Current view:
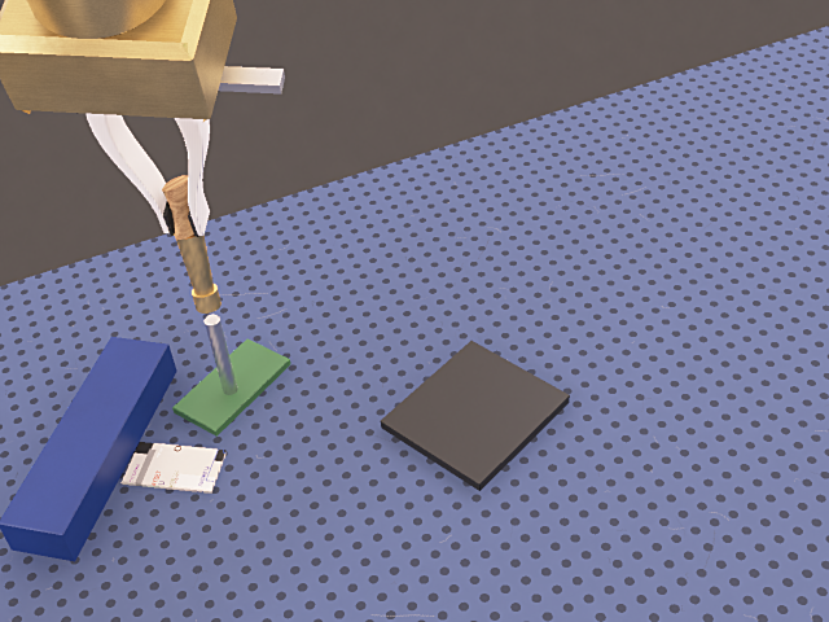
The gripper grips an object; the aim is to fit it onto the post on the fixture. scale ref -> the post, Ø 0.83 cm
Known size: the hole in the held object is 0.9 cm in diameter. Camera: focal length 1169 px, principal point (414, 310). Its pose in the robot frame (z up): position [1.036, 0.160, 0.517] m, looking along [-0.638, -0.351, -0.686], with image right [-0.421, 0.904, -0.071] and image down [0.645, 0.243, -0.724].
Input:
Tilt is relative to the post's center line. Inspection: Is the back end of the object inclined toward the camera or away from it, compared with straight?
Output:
The back end is inclined 9° away from the camera.
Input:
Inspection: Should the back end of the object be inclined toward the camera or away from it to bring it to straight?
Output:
The back end should be inclined 9° toward the camera.
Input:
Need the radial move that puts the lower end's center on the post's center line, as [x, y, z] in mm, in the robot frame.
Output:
[0.1, -0.1, 0.0]
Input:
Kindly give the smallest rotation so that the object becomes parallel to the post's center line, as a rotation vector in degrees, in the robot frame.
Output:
[-6, 7, 0]
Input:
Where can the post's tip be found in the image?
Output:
(211, 319)
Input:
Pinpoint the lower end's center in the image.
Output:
(208, 306)
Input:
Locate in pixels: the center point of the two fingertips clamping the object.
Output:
(187, 224)
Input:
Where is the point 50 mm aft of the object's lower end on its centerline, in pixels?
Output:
(186, 224)
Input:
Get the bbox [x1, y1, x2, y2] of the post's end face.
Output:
[205, 314, 218, 323]
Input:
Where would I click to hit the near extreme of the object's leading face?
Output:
(210, 313)
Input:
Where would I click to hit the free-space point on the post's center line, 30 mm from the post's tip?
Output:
(200, 276)
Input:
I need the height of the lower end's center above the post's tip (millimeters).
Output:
9.1 mm
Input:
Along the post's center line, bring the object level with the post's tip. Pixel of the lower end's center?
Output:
(212, 319)
